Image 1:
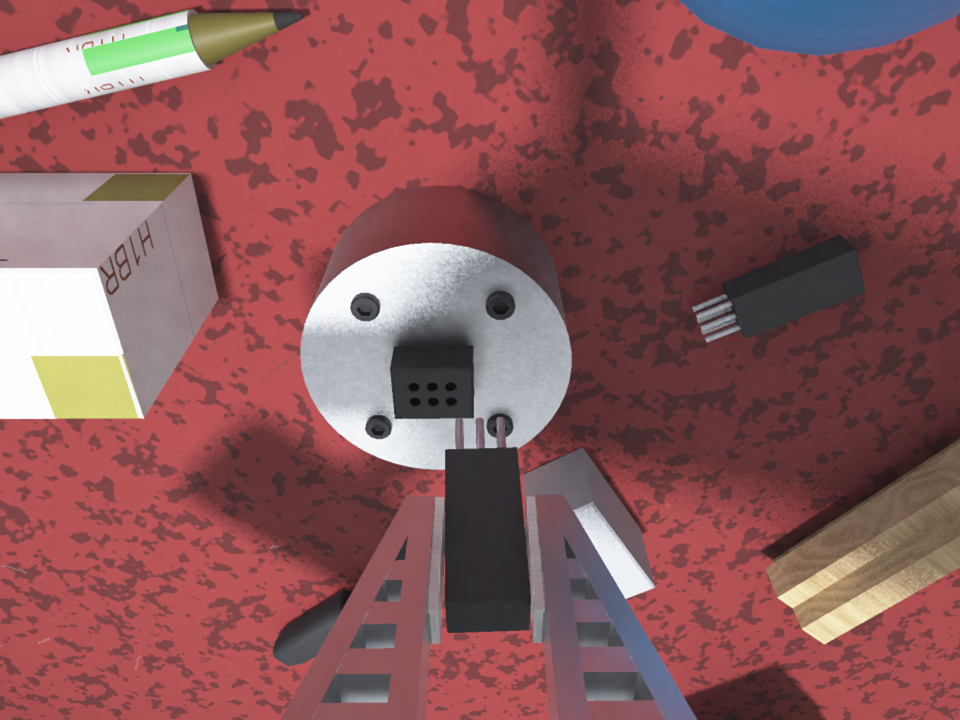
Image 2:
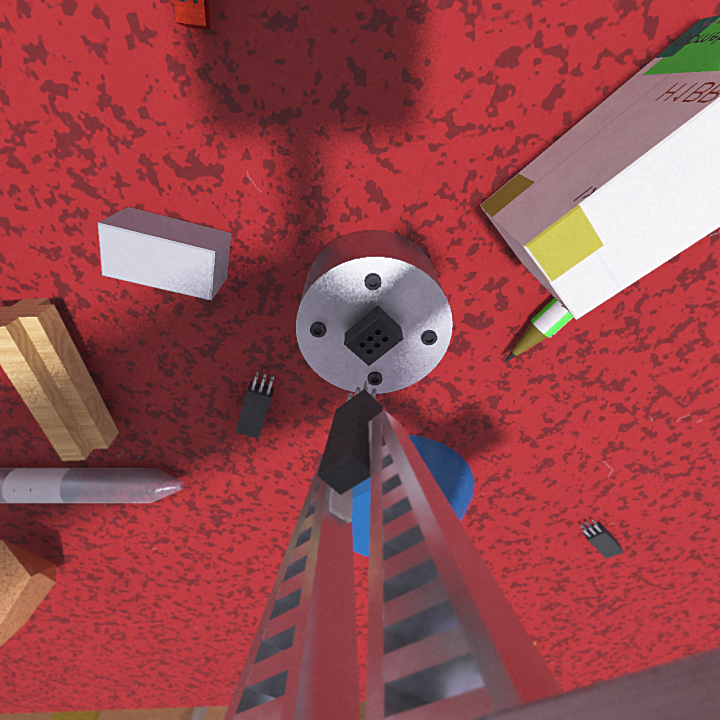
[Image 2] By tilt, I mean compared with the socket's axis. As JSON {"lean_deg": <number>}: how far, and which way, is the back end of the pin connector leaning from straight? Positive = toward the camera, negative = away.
{"lean_deg": 5}
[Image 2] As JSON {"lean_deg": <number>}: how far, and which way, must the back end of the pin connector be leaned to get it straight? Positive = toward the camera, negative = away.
{"lean_deg": -5}
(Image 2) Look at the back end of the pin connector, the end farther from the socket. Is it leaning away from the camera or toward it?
Toward it
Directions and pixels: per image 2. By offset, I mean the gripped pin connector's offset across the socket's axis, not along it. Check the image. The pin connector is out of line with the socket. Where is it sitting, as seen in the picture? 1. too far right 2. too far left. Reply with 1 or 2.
2
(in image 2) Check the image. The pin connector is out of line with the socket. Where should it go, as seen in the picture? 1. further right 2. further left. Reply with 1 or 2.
1
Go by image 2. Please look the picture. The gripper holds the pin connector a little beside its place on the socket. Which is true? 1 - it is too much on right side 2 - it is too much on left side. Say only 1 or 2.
2
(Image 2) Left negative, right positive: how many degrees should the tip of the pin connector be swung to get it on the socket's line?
-7°
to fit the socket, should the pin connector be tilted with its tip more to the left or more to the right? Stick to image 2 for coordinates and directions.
left
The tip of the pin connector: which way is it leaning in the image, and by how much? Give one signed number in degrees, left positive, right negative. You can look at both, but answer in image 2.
-7°
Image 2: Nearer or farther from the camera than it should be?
farther
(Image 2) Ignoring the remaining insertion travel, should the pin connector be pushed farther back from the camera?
No.
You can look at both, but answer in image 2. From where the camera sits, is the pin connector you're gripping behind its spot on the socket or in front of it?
Behind
